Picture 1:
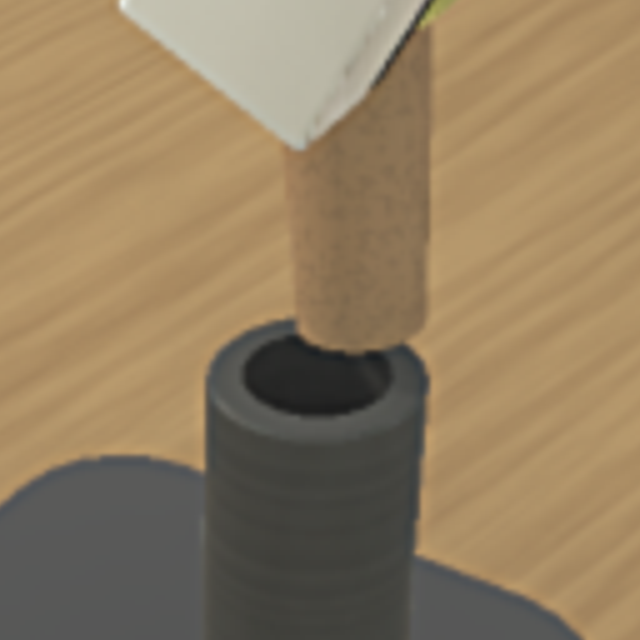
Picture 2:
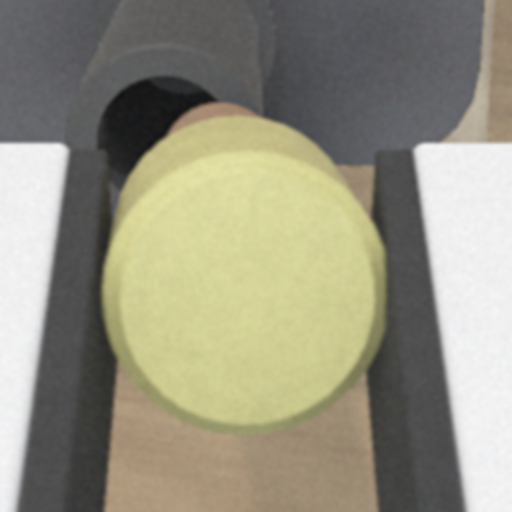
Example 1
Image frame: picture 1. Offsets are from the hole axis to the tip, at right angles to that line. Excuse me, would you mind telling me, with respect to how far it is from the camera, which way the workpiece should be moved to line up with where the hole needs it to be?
Nearer the camera
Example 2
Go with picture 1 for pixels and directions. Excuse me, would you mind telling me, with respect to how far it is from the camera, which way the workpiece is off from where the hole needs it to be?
Too far from the camera
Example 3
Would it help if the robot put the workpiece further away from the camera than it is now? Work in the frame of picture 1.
No
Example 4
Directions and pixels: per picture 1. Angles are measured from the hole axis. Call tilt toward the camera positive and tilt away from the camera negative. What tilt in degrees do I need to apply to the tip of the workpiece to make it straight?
-5.7°
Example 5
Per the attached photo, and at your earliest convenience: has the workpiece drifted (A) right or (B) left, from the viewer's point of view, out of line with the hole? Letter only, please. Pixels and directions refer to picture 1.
A
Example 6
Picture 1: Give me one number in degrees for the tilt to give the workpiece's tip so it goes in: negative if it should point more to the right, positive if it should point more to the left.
+4.4°
